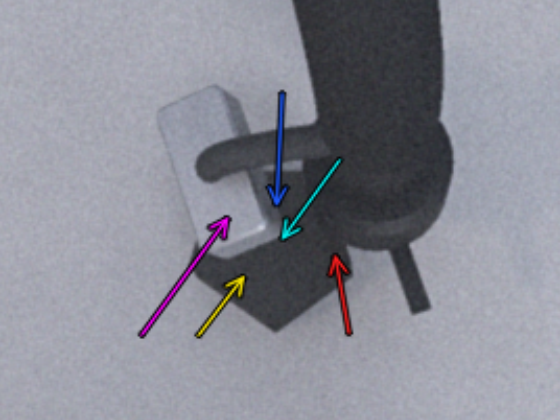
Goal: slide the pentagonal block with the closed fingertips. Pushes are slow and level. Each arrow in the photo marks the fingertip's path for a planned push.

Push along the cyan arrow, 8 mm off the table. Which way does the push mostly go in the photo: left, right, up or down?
down

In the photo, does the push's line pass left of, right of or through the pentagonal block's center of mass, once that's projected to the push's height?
Through it

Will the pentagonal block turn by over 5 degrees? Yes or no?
No
